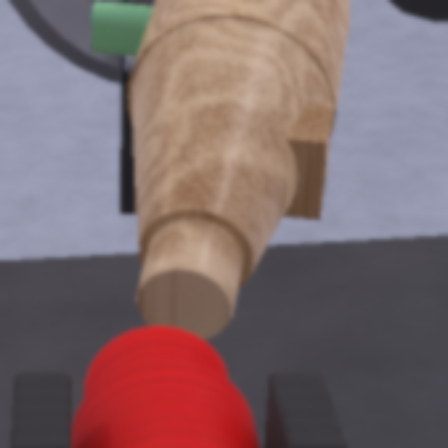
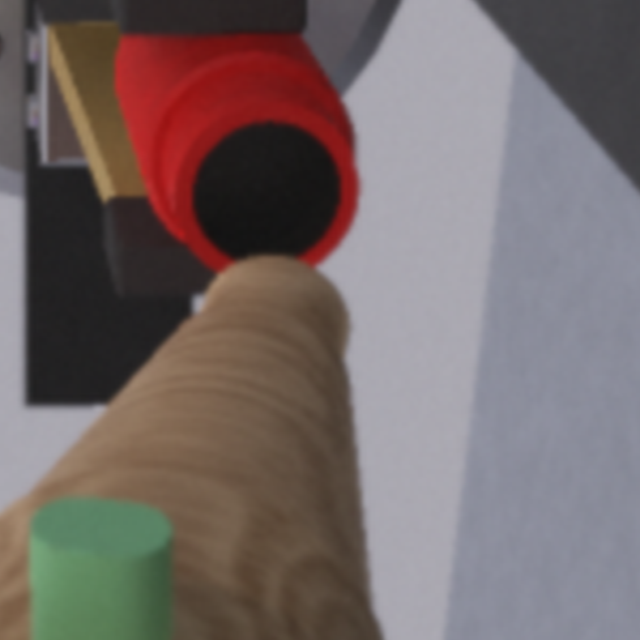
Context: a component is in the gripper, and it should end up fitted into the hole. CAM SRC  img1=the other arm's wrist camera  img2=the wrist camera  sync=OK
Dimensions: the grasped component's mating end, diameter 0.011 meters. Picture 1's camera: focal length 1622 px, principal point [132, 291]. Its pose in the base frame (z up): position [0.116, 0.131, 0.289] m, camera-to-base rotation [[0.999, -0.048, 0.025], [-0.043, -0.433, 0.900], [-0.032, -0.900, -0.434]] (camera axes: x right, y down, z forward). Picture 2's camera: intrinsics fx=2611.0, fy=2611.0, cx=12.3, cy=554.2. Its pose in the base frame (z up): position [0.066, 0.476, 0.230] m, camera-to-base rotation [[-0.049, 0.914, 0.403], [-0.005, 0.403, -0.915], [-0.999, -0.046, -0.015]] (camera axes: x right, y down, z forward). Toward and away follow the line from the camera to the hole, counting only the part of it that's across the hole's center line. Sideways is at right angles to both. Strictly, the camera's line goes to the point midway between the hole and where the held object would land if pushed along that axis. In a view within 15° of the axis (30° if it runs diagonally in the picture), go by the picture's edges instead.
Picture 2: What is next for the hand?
Tilt the component's back end 20 degrees to the right and 4 degrees toward the viewer, pivoting on its tip. Move the component 3 mm to the right and 3 mm toward the viewer. Then slide it straight in.

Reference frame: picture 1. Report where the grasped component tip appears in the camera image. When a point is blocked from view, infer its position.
[184, 305]

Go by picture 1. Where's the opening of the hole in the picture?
[157, 392]

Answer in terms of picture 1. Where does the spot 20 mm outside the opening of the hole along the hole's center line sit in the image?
[147, 313]

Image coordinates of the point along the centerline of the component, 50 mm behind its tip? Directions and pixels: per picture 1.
[239, 70]

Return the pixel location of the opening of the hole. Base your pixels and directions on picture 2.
[266, 194]

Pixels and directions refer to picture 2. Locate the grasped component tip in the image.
[277, 318]

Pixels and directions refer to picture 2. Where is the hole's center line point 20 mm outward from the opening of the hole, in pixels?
[302, 271]

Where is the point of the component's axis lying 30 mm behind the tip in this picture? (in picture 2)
[198, 553]

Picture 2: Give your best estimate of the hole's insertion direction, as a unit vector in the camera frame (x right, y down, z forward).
[-0.04, -0.40, 0.91]

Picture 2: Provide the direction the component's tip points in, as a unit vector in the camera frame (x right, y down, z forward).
[0.25, -0.57, 0.78]

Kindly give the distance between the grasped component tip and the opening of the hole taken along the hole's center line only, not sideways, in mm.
19 mm

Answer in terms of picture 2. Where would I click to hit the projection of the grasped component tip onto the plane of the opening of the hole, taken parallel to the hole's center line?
[246, 243]

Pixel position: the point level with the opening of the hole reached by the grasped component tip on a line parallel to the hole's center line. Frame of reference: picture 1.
[197, 379]
